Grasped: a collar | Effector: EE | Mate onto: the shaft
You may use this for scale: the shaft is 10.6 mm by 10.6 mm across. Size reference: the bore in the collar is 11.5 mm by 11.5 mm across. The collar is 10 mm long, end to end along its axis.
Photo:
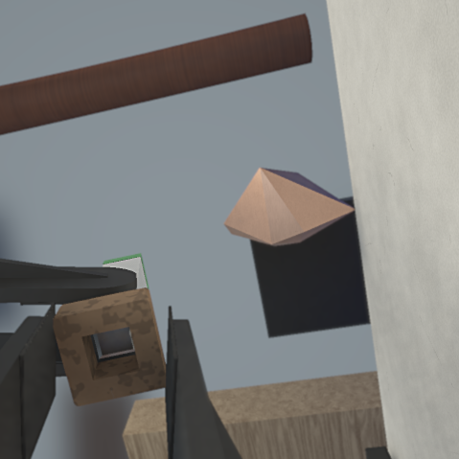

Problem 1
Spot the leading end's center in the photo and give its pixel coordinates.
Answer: (114, 337)
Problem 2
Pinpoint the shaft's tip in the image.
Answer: (114, 337)
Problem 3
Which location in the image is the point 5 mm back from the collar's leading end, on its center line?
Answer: (112, 345)
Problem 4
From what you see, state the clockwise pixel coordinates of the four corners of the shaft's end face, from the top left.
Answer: (94, 326), (126, 319), (133, 349), (102, 355)
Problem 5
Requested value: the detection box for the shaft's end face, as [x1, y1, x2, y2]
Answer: [94, 319, 133, 355]
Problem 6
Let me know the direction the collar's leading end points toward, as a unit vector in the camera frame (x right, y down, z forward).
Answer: [-0.06, -0.21, 0.98]
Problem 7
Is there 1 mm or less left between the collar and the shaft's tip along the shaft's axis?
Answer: Yes
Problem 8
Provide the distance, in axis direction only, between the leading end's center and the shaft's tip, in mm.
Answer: 0.2 mm
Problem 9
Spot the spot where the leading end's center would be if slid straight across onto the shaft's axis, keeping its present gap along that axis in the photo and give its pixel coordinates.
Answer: (114, 338)
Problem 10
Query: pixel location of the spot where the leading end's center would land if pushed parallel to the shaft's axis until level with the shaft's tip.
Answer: (114, 337)
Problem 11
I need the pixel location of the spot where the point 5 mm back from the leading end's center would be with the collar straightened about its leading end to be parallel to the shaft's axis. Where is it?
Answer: (112, 345)
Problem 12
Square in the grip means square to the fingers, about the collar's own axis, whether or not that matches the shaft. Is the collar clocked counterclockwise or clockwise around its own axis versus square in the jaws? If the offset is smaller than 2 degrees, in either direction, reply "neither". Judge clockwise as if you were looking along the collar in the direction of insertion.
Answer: Counterclockwise
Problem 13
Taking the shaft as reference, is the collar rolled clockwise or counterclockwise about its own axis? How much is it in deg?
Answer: 0 degrees
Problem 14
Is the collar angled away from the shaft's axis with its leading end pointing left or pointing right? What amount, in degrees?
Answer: 0 degrees
